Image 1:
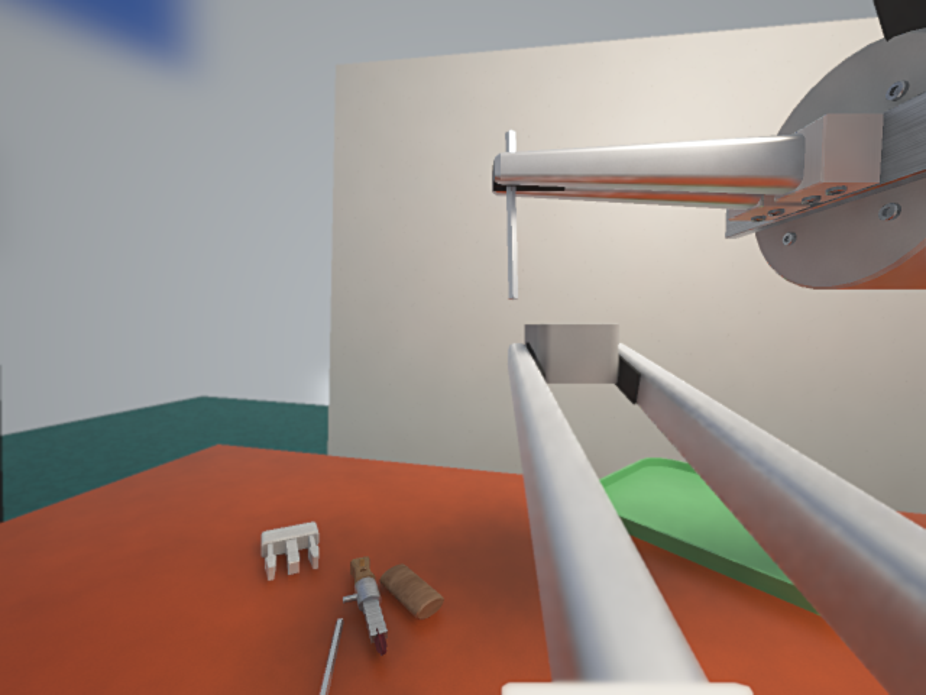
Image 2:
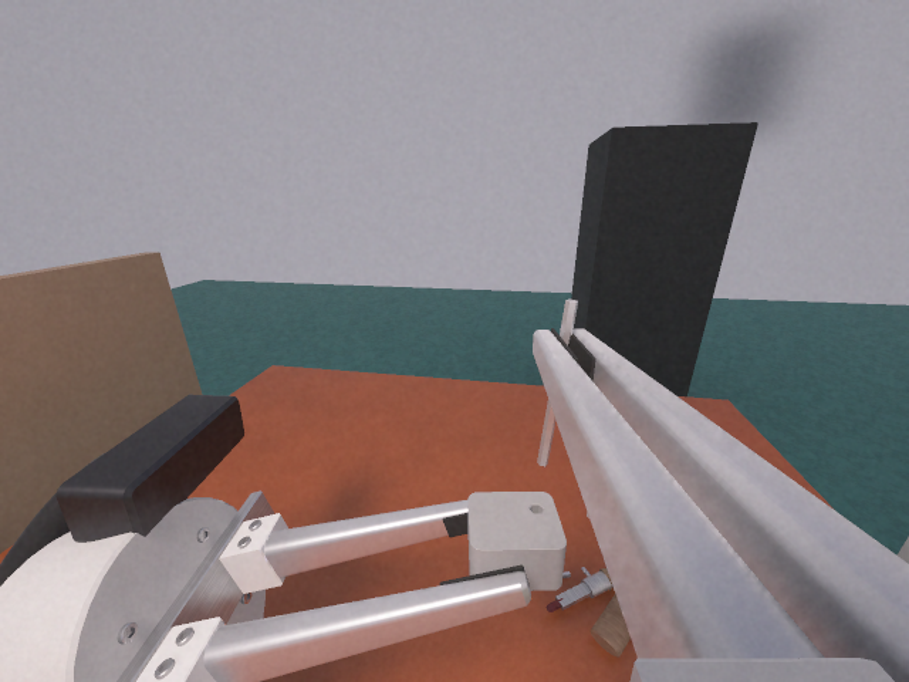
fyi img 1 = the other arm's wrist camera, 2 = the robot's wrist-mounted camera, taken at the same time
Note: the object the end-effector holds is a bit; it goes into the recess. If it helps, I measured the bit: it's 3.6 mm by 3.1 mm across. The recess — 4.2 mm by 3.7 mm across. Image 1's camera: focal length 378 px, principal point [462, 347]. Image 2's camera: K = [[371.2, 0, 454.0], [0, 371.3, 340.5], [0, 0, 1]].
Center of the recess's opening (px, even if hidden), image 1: [548, 324]
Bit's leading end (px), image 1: [513, 299]
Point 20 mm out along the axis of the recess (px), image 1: [549, 261]
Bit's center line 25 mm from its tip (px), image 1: [511, 224]
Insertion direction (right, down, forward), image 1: [0.00, 1.00, 0.06]
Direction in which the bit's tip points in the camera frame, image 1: [0.02, 1.00, -0.04]
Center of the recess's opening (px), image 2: [536, 508]
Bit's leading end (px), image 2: [542, 463]
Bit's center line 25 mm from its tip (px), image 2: [554, 397]
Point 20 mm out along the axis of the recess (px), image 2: [540, 455]
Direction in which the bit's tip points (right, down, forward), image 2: [-0.08, 0.94, 0.32]
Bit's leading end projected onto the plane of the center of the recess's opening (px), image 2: [540, 483]
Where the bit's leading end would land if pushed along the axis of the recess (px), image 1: [513, 324]
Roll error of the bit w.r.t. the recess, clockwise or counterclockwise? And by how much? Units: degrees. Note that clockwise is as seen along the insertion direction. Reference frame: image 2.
Hard to tell from this view: probably between 31.0° clockwise and 0.0°. A closer look or another angle would help.
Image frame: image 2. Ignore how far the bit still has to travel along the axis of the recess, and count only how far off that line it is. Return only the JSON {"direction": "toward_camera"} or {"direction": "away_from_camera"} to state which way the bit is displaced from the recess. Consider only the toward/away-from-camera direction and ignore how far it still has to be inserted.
{"direction": "away_from_camera"}
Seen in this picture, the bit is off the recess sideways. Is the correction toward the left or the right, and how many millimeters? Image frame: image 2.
Toward the left, 0.7 mm
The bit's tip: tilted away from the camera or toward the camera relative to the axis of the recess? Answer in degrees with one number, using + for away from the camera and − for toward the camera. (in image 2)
-2.2
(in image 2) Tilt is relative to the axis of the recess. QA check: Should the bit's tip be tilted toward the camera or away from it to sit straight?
The tip should be tilted 2.2° away from the camera.
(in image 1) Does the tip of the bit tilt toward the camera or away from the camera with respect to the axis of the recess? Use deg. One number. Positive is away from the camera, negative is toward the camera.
-5.0
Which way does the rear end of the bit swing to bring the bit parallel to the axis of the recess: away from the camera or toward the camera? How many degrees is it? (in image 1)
5.0° toward
